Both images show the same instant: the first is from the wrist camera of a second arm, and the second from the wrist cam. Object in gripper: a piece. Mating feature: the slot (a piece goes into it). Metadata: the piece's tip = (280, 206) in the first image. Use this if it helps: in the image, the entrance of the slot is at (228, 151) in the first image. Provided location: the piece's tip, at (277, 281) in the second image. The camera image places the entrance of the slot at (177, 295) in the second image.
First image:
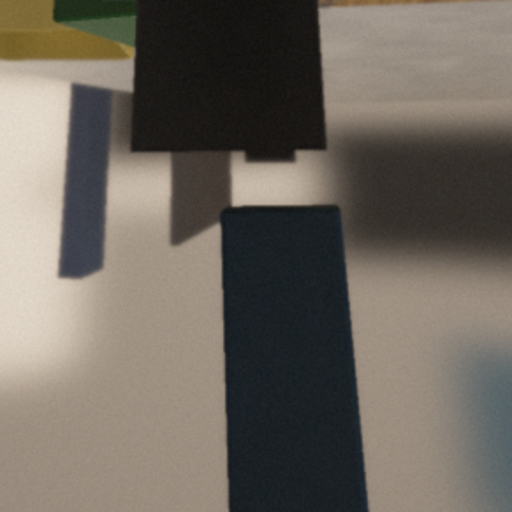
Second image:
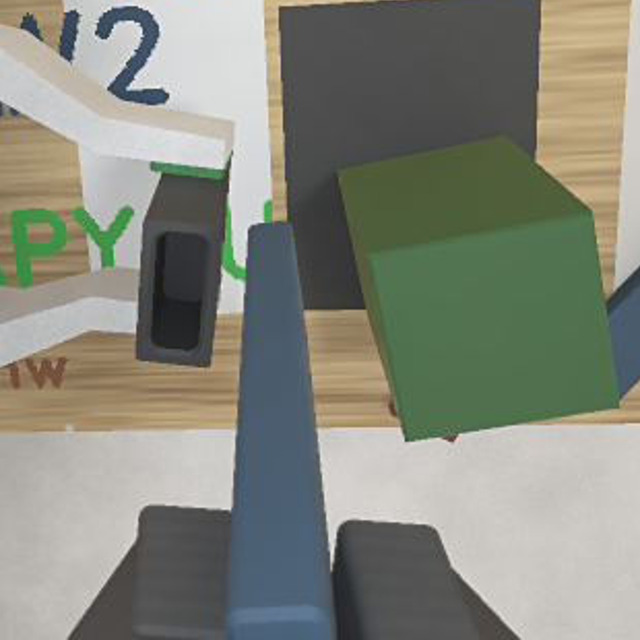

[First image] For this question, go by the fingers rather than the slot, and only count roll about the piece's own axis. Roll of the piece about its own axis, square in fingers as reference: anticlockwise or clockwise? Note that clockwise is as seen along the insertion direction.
Anticlockwise
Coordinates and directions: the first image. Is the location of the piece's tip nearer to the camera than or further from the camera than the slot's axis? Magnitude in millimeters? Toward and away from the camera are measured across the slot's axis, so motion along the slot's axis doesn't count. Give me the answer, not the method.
Further, 17 mm
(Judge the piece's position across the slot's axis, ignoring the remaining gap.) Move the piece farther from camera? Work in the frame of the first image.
No
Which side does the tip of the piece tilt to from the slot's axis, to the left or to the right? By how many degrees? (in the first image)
Left, 1°
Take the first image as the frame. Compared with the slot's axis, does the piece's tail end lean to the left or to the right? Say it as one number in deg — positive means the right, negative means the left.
1
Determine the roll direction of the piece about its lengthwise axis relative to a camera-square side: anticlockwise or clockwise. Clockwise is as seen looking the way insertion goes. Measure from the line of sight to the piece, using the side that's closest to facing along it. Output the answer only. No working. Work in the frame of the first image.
Anticlockwise
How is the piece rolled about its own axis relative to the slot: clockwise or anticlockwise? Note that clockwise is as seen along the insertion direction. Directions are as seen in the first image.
Anticlockwise
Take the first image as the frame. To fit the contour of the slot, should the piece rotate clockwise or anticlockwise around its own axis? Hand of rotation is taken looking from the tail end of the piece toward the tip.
Clockwise
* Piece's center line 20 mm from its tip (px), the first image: (288, 341)
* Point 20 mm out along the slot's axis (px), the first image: (230, 305)
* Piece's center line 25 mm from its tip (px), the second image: (280, 357)
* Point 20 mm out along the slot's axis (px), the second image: (164, 353)
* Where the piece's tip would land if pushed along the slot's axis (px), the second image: (276, 257)
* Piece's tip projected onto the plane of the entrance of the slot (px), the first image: (278, 149)
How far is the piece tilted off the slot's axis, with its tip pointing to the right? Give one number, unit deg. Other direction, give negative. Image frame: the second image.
0
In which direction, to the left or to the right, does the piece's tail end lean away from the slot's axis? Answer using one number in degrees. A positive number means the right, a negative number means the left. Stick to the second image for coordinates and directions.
0
